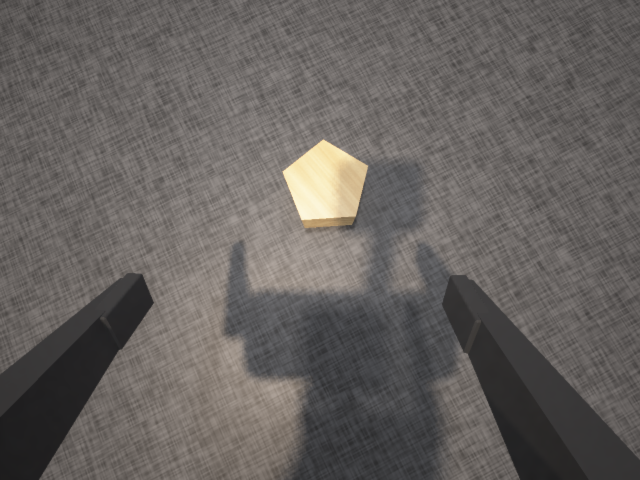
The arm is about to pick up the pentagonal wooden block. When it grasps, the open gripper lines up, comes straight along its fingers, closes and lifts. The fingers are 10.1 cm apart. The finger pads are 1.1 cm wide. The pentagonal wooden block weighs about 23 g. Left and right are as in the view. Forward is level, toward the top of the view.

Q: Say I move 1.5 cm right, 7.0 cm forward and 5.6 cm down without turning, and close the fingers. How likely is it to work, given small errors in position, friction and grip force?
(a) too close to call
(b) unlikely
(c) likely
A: b

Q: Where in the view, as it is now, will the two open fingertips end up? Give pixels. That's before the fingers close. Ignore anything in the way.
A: [243, 160] and [424, 160]
